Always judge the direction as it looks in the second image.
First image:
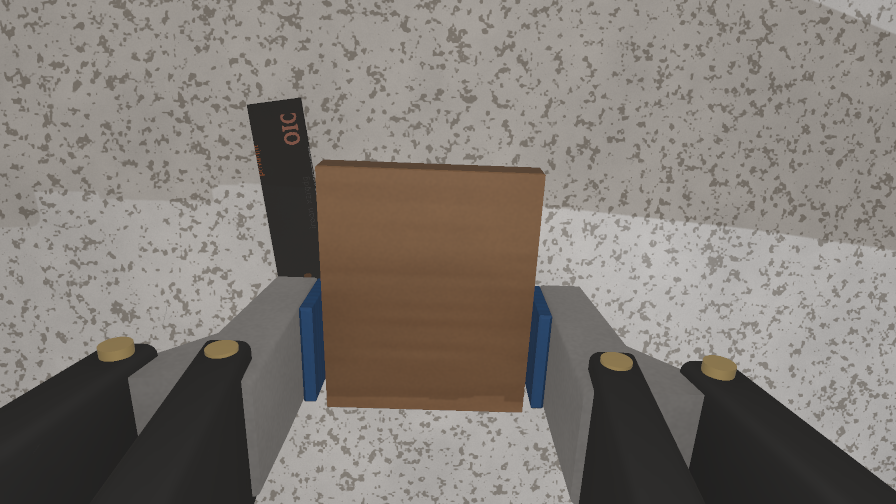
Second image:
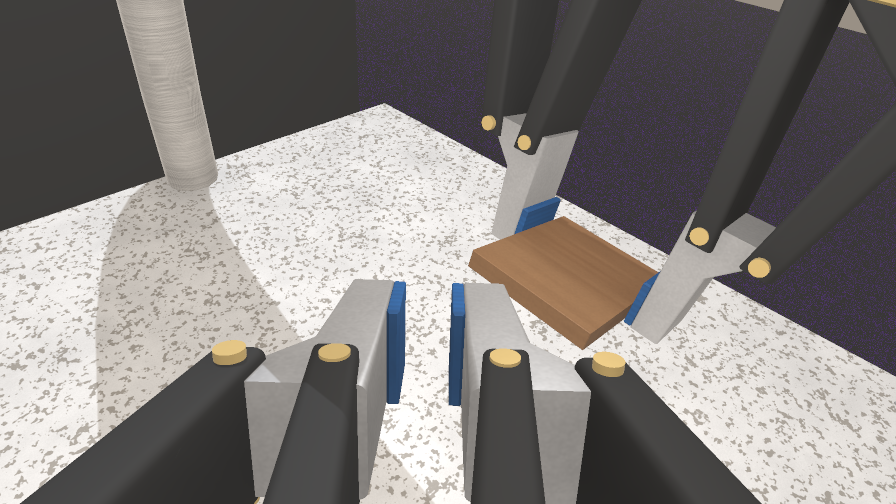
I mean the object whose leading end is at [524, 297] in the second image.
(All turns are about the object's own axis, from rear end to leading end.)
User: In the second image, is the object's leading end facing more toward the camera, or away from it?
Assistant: Toward
